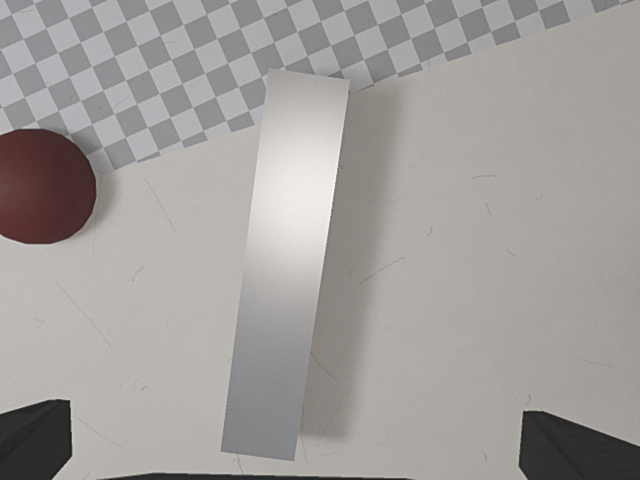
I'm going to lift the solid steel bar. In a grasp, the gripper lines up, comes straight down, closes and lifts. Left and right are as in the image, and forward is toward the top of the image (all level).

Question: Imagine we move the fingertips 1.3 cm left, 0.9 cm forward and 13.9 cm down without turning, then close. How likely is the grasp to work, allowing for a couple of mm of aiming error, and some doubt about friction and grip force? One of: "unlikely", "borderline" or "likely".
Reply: borderline

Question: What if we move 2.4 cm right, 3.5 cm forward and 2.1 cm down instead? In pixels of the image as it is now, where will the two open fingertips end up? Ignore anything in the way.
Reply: [200, 256] and [589, 266]

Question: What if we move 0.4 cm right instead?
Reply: [88, 427] and [536, 438]

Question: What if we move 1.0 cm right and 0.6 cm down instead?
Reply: [126, 414] and [550, 424]

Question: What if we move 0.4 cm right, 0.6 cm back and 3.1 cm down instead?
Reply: [141, 392] and [490, 401]

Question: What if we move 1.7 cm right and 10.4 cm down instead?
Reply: [231, 304] and [463, 310]
